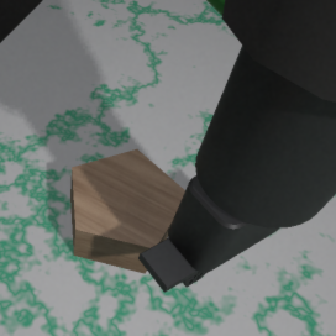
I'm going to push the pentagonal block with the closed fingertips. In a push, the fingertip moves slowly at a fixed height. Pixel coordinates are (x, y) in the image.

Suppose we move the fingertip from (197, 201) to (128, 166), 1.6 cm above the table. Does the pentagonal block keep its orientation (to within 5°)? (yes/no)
no
